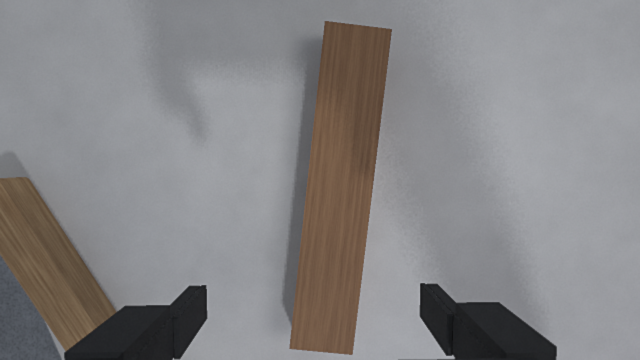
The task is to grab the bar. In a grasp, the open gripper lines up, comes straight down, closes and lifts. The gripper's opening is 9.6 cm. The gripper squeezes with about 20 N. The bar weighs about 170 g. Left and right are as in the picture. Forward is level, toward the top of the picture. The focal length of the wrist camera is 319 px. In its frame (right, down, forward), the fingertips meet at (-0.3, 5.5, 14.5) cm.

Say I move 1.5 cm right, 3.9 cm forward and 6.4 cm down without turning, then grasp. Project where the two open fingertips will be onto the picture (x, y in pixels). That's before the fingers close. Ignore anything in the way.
(262, 197) and (410, 197)

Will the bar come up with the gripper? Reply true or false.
false

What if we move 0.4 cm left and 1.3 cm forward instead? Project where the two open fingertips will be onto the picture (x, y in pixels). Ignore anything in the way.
(197, 273) and (410, 272)

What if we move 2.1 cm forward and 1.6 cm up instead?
(192, 268) and (434, 266)

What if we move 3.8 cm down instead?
(229, 271) and (397, 270)

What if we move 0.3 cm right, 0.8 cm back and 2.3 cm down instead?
(228, 297) and (411, 295)

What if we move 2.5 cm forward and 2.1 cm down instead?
(220, 234) and (406, 233)

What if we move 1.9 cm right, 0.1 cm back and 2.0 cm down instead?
(256, 285) and (442, 283)

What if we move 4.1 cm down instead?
(230, 270) and (396, 269)
